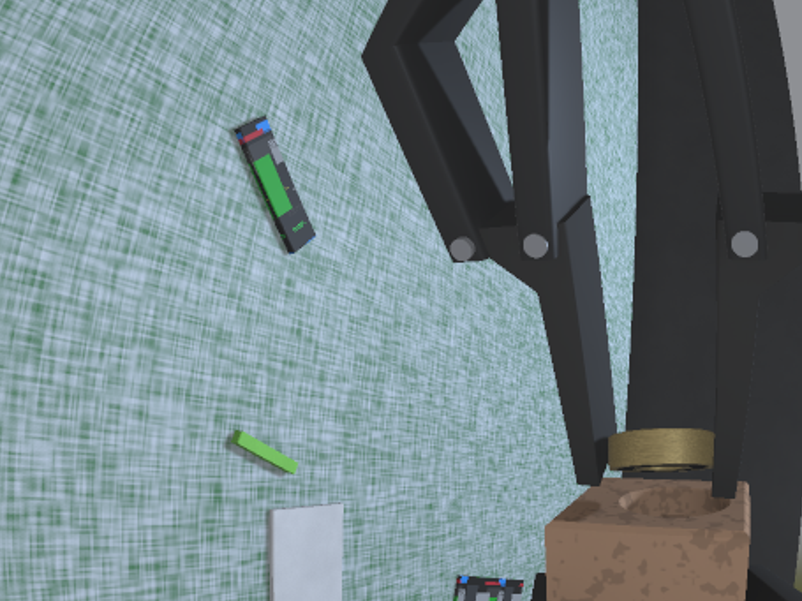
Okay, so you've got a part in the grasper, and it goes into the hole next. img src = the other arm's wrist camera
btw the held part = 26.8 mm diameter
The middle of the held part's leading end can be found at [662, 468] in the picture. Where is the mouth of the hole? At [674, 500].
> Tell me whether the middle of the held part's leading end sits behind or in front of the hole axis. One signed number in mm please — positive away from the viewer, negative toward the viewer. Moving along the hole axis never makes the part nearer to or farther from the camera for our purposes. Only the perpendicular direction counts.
-1.4
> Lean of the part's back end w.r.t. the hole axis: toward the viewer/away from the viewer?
Away
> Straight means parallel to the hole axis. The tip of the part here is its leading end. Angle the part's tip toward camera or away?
away
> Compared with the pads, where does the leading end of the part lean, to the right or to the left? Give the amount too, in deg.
Right, 7 degrees
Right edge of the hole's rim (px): [728, 500]
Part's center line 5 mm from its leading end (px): [662, 448]
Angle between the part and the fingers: 46 degrees
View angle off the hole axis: 75 degrees
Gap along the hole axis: 8.6 mm
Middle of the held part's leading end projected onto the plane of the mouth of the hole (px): [662, 502]
